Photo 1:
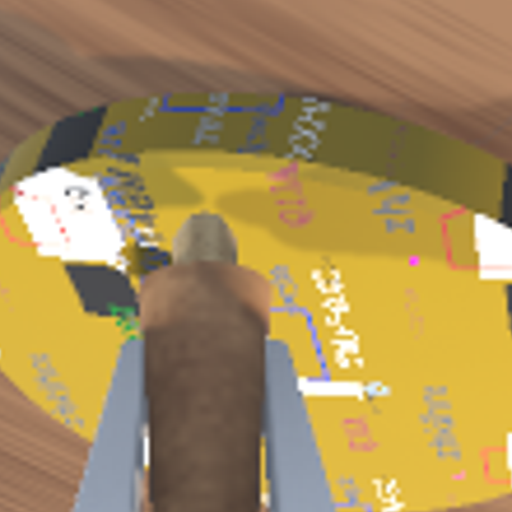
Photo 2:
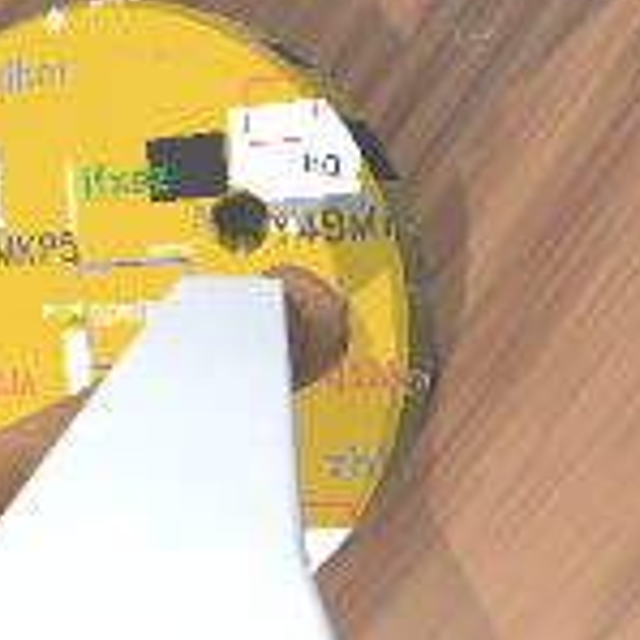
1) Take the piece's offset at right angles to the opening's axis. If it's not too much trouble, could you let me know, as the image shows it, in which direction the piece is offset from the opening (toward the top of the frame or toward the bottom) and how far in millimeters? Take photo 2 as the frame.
Toward the bottom of the frame, 11 mm
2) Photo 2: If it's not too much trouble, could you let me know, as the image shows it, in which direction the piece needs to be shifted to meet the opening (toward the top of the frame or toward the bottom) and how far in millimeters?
Toward the top of the frame, 11 mm
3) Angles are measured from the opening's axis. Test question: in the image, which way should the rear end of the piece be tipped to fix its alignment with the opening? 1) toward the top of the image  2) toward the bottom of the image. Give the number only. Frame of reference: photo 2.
1
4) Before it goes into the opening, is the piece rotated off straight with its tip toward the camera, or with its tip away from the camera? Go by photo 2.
It's rotated with its tip toward the camera.
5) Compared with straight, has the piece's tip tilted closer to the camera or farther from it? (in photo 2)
Closer to the camera.
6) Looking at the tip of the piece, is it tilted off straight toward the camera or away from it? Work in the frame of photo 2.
Toward
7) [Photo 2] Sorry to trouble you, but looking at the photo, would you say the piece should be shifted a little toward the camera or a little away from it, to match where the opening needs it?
away
